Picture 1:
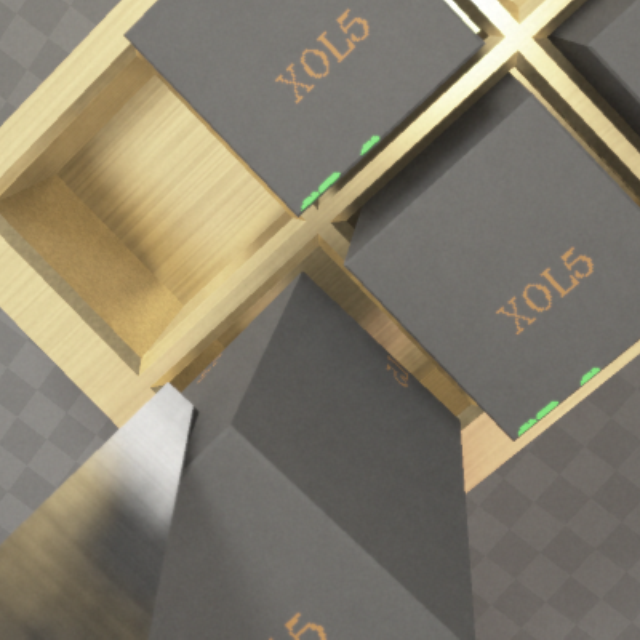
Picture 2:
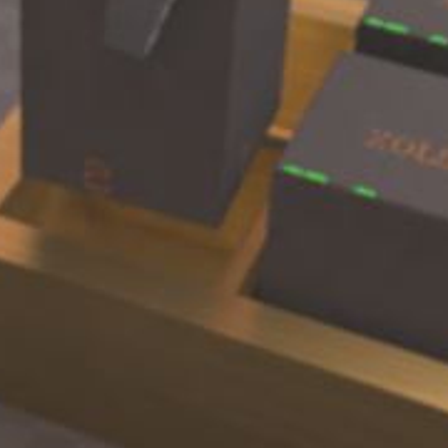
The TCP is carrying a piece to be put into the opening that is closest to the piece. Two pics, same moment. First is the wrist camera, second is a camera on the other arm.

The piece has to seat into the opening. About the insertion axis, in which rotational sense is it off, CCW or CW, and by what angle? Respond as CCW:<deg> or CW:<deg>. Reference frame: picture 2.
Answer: CCW:2.7

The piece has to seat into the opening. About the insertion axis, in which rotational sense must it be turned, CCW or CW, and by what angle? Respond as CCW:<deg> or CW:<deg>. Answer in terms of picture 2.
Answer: CW:2.7
